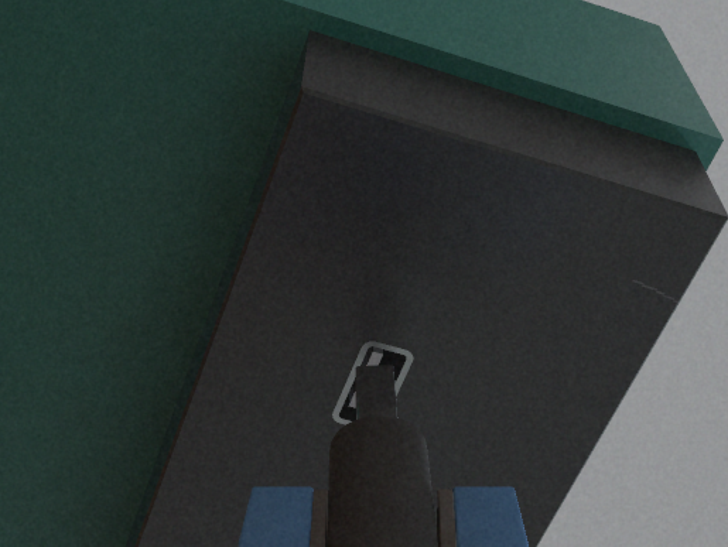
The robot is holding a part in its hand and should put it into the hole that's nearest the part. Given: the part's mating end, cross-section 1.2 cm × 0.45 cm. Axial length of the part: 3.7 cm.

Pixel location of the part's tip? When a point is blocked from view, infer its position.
[374, 407]
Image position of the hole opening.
[372, 386]
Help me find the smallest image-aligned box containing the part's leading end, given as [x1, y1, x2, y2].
[355, 363, 393, 449]
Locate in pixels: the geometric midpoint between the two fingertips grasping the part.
[383, 535]
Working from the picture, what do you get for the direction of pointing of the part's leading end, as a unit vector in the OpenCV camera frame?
[-0.04, -0.30, 0.95]
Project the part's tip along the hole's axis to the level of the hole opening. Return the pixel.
[375, 364]
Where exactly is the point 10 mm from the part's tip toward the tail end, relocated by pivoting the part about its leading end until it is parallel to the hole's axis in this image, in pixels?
[374, 475]
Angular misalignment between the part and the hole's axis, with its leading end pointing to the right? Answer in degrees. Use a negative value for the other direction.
-2
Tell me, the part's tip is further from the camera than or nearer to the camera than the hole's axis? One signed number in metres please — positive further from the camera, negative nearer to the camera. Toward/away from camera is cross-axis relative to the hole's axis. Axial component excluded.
-0.0038
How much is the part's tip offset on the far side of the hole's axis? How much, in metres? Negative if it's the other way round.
-0.0038
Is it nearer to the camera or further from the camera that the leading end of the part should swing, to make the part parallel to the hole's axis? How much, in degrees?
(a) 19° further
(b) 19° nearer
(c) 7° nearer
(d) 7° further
c
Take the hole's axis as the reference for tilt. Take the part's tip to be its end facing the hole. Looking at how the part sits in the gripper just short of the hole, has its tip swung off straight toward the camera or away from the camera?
Its tip has swung 7° away from the camera.
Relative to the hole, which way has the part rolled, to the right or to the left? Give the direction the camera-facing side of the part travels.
Left
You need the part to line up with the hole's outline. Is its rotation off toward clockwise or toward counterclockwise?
It's off toward counterclockwise.
